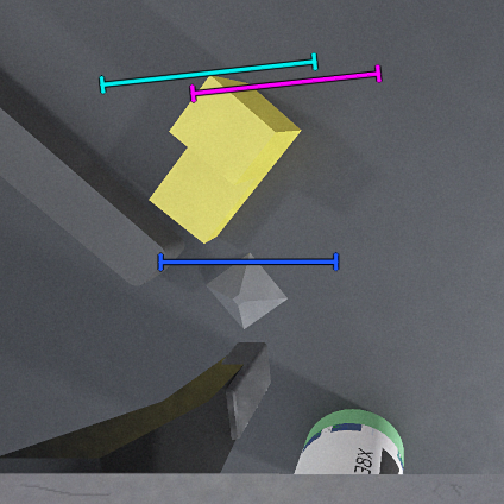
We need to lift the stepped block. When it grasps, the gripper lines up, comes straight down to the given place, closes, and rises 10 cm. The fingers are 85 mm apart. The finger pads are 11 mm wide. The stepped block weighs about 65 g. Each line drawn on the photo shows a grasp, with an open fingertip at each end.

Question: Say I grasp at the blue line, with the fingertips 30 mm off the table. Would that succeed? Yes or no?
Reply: No
